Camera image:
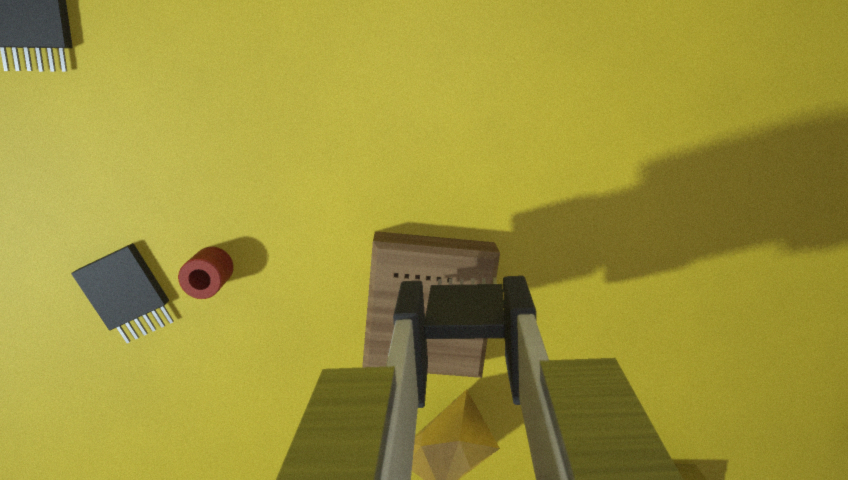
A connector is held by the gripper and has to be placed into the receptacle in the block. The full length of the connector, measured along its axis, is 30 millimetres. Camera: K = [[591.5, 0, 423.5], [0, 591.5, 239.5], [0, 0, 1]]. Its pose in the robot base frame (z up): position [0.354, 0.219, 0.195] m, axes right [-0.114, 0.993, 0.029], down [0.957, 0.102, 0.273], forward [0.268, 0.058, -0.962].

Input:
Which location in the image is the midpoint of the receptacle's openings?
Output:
[423, 277]
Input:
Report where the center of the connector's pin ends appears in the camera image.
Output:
[467, 279]
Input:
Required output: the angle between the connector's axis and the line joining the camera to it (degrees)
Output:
29°
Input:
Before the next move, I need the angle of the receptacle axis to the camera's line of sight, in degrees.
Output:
20°
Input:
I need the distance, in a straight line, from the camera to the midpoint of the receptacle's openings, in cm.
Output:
19.2 cm
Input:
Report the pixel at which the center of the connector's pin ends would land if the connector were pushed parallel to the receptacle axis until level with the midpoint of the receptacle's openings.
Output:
[466, 276]
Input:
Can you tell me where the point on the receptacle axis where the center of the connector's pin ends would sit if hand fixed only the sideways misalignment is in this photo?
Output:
[423, 281]
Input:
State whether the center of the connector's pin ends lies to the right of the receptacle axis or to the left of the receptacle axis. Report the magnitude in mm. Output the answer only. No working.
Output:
Right, 13.9 mm
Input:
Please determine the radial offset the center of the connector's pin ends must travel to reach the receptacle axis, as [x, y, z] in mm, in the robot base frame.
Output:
[2.0, -13.9, 0.0]
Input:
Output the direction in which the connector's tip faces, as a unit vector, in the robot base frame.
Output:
[-0.17, 0.11, -0.98]
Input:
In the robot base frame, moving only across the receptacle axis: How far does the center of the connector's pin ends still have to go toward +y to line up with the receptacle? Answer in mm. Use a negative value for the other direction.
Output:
-13.9
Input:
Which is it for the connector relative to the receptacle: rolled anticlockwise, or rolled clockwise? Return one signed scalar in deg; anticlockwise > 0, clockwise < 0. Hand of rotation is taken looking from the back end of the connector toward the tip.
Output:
+10
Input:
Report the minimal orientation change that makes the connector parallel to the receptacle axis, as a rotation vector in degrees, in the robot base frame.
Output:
[-6, -10, 0]
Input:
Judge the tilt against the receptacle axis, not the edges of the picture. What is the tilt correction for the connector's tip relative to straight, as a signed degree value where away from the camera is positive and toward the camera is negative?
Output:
+7°
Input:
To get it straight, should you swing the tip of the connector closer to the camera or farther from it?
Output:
farther
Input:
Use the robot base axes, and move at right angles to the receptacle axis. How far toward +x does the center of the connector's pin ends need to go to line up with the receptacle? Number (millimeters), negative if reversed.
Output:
+2.0
